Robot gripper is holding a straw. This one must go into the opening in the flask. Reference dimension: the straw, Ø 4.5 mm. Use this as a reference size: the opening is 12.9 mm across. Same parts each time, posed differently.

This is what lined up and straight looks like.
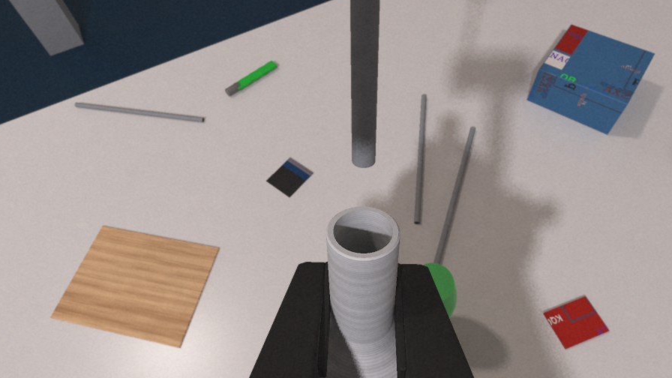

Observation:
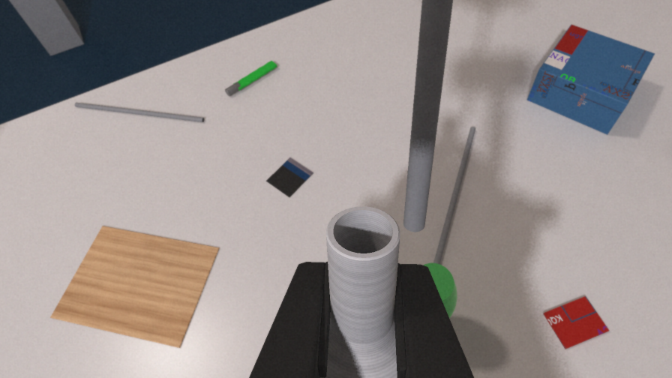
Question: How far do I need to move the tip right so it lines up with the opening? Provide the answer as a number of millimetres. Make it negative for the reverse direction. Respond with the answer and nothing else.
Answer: -10.7
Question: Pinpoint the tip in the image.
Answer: x=414, y=224
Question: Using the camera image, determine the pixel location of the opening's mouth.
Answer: x=363, y=230
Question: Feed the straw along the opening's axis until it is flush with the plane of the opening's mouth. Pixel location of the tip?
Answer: x=413, y=233

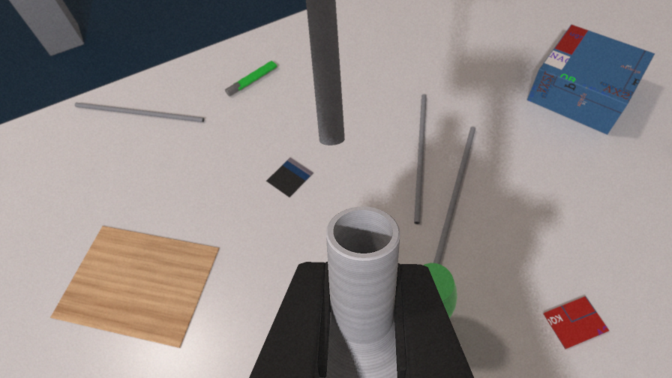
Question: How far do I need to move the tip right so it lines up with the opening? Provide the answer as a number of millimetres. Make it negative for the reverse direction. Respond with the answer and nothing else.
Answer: +5.7
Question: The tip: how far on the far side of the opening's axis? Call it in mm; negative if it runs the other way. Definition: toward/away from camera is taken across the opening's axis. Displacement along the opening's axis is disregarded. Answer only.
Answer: -3.4
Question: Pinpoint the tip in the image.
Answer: x=332, y=139
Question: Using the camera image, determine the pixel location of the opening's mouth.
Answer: x=363, y=230
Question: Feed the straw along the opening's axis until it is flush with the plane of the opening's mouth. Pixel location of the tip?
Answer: x=336, y=242
